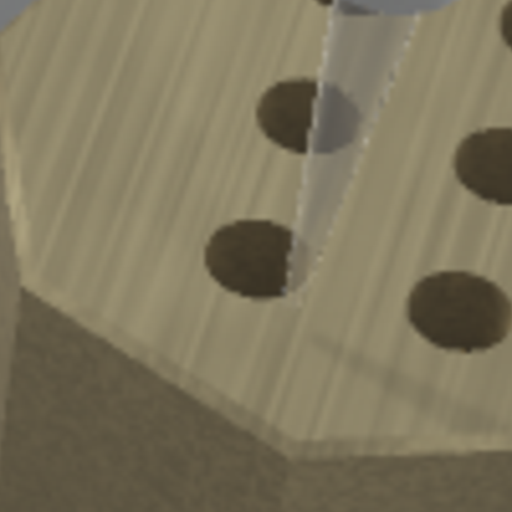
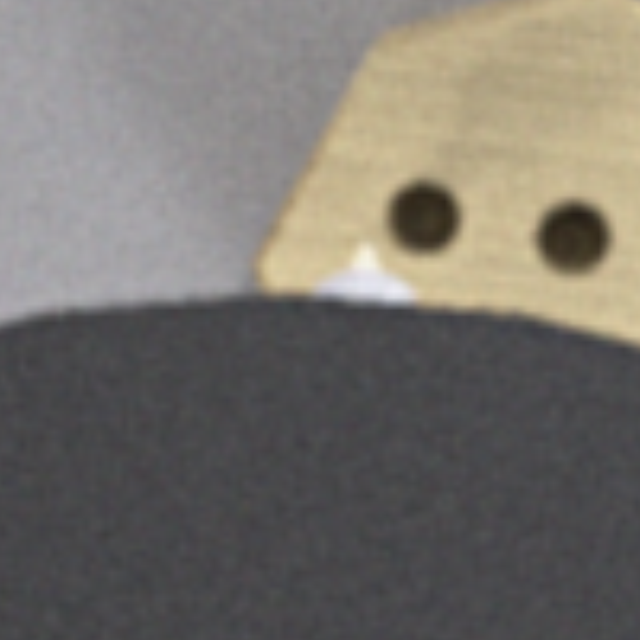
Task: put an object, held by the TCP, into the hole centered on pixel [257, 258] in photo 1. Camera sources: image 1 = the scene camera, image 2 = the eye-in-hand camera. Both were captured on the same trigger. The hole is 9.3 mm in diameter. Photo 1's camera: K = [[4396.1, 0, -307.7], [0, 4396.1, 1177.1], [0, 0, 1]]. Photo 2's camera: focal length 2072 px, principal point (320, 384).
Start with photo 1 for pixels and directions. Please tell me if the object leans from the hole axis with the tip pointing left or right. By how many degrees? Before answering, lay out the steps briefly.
Tip at (291, 302)
30 mm back along its center line: (367, 35)
If it were straight, that would be at (345, 42)
The difference has a component of 19.9 px right
At about 12.67 px/mm, that's 19.9 / 12.67 = 1.6 mm
Its tail end leans asin(1.6 / 30) = 3° that way, so its tip points left
So: Left, 3 degrees

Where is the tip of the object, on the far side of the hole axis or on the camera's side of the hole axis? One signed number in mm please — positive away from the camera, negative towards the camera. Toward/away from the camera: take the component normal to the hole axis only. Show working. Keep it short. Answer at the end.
Tip at (291, 302), hole at (257, 258)
Gap along the axis ≈ 2.5 mm
Pushed straight in, it lands at (287, 322)
Its miss has a component of 57.3 px towards the camera
Scale that way ≈ 8.65 px/mm
Offset = 57.3 / 8.65 = 6.6 mm
So: -6.6

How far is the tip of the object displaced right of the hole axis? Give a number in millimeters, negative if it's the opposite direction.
3.6

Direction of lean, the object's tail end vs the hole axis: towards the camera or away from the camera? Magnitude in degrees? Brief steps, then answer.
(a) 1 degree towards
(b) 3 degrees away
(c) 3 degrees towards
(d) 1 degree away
If it were straight, the object would be seen about 43° from end-on
It's seen about 46° from end-on
Its tail end leans 46 - 43 = 3° away from the camera, so its tip points towards the camera
So: b
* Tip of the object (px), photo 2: (366, 250)
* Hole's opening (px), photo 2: (423, 219)
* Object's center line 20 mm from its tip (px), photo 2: (363, 290)
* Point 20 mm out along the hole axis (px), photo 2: (419, 246)
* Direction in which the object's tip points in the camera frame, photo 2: [0.03, -0.28, 0.96]
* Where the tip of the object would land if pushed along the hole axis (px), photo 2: (367, 247)

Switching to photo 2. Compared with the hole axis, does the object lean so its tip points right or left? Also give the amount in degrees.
Left, 2 degrees
